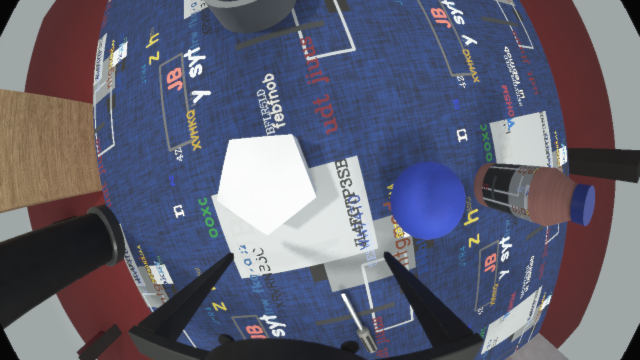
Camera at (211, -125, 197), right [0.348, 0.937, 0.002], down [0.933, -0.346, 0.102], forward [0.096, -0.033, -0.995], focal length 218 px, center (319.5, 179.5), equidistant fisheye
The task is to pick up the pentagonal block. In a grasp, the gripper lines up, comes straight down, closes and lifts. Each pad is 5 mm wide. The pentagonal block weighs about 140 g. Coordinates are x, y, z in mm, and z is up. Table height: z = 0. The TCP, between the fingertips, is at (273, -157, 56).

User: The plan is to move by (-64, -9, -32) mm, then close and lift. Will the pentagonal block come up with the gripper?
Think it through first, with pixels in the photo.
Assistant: Open fingertips: (210, 175) and (339, 172)
Their height above the table: 24 mm
Way in: clear.
The fingers overlap it by 14 mm from their tips.
Width at the pads: 69 mm
Once gripped, the pads press on it about 20° from head-on.
Weight: about 140 g
Center of mass: (267, 179), 5 mm horizontally from the middle of where it's gripped
The pads can hold that.
Answer: Yes.

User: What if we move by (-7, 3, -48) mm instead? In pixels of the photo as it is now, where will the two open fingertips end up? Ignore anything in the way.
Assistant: (251, 226) and (370, 224)

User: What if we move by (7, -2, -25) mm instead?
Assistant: (245, 251) and (375, 250)
